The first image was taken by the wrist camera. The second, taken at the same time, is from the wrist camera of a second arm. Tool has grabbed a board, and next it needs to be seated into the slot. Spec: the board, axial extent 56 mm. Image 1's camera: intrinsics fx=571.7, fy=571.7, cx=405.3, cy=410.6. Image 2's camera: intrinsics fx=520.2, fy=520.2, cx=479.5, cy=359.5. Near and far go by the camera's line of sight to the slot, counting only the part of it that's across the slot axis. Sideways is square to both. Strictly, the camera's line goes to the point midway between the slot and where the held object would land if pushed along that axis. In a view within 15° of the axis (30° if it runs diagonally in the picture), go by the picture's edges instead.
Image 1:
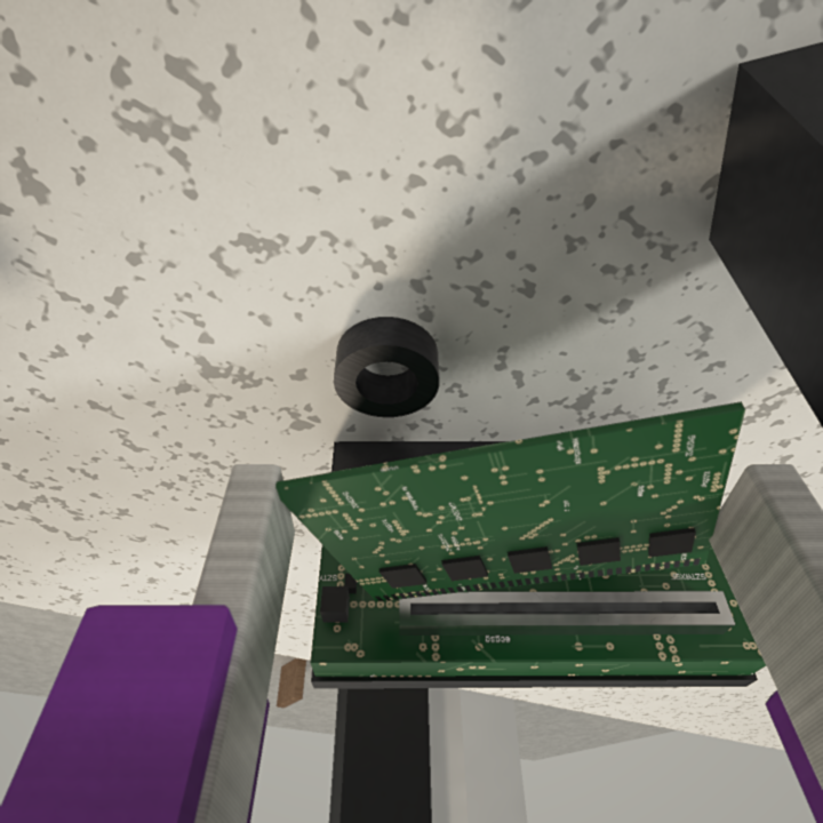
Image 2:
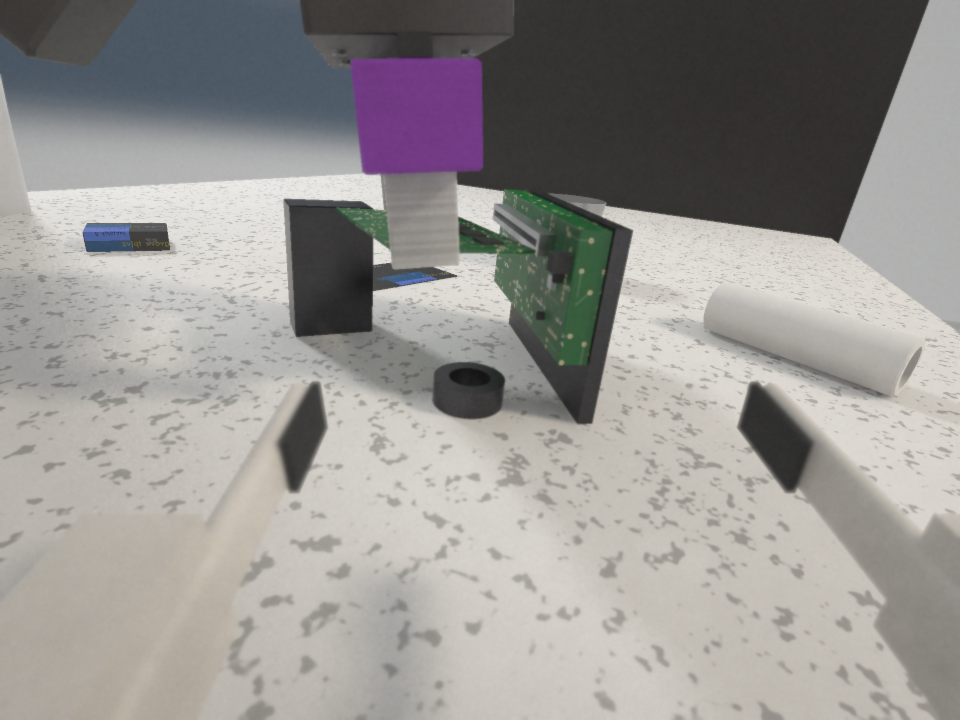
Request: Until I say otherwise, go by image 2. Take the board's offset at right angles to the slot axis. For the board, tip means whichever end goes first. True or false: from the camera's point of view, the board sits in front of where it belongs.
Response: True
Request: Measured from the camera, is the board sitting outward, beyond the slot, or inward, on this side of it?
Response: Inward
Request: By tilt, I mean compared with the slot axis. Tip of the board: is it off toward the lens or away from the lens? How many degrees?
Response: Away from the lens, 16.9°
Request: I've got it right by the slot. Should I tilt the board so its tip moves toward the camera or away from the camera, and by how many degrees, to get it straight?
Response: Tip toward the camera, 16.9°
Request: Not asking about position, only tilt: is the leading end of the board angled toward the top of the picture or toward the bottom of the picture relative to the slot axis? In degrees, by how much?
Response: Up, 1.4°
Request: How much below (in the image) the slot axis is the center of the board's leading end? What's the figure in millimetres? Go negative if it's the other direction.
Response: 3.0
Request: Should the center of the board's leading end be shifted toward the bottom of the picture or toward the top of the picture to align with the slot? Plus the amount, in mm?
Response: Up, 3.0 mm
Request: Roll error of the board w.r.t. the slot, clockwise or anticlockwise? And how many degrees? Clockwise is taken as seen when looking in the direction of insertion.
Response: Clockwise, 0.2°
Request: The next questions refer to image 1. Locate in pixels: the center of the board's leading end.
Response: [530, 581]
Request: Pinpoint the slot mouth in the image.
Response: [564, 608]
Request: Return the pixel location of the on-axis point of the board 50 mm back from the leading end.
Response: [492, 469]
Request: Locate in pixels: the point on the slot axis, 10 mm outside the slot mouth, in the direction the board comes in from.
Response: [573, 592]
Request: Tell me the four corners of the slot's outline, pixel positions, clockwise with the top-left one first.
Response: [411, 602], [714, 601], [718, 613], [411, 614]
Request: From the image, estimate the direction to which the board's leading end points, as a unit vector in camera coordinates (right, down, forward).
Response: [0.29, 0.60, 0.75]
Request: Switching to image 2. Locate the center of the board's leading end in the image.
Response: [488, 231]
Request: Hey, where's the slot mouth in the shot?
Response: [512, 225]
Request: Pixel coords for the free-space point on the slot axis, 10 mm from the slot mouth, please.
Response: [491, 224]
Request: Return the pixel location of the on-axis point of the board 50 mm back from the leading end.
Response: [376, 227]
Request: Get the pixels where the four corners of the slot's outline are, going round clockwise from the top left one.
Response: [494, 209], [536, 239], [535, 247], [494, 215]
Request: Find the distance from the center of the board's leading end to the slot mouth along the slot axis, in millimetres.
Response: 13.3 mm
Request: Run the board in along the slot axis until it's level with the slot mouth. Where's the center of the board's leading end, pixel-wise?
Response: [517, 232]
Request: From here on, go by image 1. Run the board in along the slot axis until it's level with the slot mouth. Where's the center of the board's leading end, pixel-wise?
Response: [521, 603]
